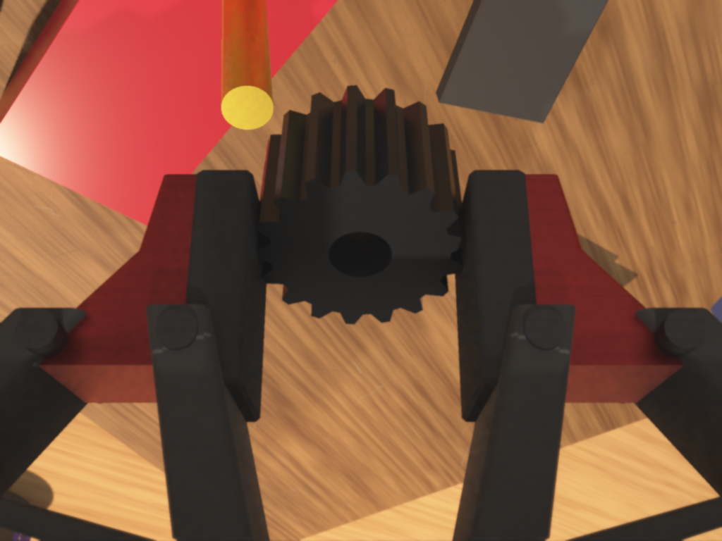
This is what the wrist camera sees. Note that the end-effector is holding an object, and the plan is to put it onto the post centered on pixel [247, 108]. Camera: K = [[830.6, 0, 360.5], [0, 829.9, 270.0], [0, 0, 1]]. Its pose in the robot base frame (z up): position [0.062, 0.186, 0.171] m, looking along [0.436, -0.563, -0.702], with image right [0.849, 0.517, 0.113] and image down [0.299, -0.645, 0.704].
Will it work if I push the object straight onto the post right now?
No. Tilt the object's back end 7° right, pivoting on its leading end. Move the object 15.0 mm left and 3.3 mm to the near side. Then guide it straight on.
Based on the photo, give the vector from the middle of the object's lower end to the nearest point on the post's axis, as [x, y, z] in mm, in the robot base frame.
[-14.3, -5.5, 0.0]
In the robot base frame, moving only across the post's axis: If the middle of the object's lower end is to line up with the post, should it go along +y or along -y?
-y
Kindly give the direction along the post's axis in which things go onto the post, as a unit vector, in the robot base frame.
[0.00, 0.00, -1.00]
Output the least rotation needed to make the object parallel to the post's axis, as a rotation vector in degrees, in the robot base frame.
[-4, 5, 0]
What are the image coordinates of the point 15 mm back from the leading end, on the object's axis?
(360, 241)
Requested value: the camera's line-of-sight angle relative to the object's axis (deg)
39°
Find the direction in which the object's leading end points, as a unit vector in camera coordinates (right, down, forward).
[0.00, -0.71, 0.70]
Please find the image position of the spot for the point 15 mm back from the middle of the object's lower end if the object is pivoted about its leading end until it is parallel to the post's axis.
(373, 240)
